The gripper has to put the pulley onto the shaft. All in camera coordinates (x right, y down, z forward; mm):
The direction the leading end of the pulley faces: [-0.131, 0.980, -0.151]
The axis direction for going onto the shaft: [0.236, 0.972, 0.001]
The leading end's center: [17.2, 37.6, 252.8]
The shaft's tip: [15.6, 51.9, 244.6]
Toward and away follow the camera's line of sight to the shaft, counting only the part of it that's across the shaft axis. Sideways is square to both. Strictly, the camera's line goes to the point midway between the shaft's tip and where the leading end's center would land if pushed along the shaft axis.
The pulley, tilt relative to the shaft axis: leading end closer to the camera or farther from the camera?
Closer
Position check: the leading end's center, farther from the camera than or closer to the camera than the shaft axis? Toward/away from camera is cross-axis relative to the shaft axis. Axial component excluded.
Farther
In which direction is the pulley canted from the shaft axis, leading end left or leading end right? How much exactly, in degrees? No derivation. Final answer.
Left, 21°
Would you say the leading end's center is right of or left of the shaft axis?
Right
